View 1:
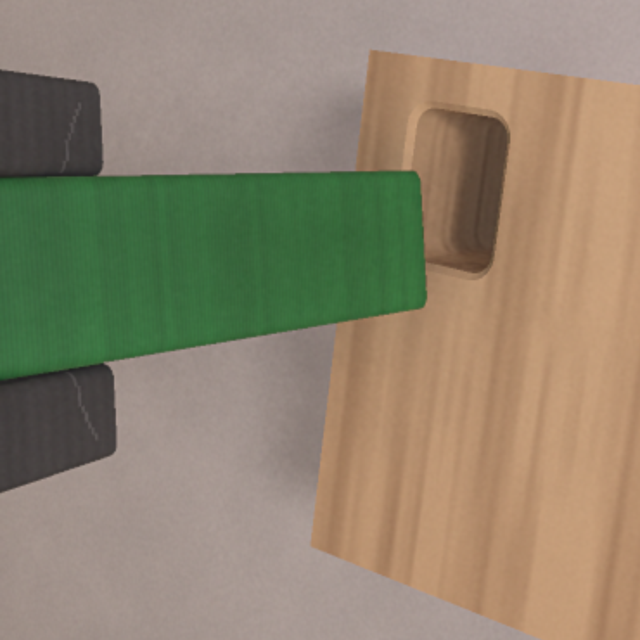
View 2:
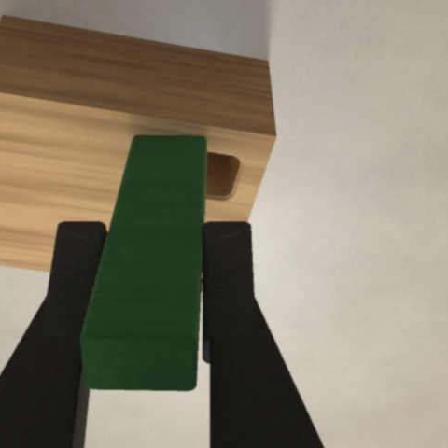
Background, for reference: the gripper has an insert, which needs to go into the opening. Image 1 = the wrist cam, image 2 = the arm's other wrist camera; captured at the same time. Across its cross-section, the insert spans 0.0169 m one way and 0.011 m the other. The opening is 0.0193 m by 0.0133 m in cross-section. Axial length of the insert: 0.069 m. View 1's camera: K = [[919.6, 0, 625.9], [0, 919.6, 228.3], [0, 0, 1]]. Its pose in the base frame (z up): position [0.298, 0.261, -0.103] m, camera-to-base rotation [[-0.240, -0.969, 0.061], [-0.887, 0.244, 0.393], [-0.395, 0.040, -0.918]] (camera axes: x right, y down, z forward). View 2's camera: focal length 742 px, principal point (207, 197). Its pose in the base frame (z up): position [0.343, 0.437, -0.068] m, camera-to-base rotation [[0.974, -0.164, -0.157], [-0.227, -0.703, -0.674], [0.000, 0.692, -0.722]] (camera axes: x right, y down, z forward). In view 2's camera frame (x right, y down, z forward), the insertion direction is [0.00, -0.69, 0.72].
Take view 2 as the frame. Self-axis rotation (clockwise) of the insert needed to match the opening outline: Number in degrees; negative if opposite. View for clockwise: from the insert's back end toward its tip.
11

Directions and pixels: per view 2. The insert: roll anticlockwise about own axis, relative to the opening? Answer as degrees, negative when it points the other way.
11

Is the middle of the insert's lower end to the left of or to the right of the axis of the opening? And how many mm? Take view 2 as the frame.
left, 6.2 mm

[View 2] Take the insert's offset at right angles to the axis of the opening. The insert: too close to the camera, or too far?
Too close

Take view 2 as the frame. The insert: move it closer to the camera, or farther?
Farther

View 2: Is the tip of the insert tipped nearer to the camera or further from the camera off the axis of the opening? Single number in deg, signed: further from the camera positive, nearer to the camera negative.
14

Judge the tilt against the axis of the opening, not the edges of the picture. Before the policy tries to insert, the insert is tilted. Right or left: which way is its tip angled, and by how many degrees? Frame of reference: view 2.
Right, 2 degrees

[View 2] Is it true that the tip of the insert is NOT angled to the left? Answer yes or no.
yes
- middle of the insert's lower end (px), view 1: (398, 239)
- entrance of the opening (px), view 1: (449, 190)
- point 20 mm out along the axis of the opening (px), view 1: (338, 190)
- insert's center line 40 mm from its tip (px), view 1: (40, 272)
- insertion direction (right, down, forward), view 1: [0.40, -0.04, 0.92]
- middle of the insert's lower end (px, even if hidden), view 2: (170, 156)
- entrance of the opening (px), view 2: (196, 174)
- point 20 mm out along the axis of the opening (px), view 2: (195, 236)
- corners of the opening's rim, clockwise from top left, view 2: (160, 146), (242, 159), (230, 199), (151, 188)
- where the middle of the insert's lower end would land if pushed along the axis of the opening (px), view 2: (170, 151)
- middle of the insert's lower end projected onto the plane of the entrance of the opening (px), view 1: (405, 238)

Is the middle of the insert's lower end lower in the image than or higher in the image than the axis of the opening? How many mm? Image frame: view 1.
lower, 5.8 mm

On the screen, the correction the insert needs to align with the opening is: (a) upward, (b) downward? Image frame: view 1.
(a) upward

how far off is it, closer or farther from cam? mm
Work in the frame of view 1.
farther, 7.0 mm

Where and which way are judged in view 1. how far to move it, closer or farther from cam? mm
closer, 7.0 mm
